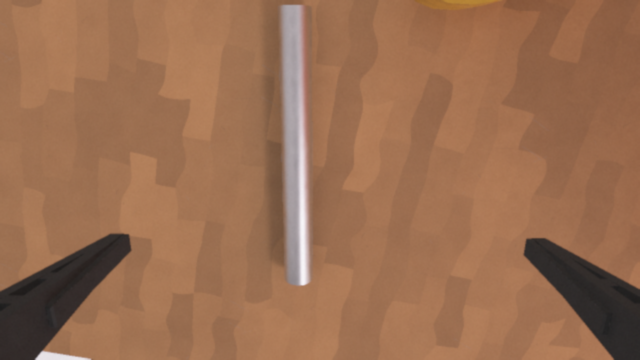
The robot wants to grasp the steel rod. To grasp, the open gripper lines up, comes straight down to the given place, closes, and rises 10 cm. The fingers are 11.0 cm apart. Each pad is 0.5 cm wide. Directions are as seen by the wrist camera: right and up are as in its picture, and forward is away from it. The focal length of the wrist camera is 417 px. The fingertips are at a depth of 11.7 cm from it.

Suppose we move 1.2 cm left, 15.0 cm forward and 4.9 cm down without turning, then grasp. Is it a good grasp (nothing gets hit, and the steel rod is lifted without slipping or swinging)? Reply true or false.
false

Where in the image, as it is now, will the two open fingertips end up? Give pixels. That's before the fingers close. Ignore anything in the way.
(218, 283) and (390, 285)

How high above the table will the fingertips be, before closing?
0.6 cm
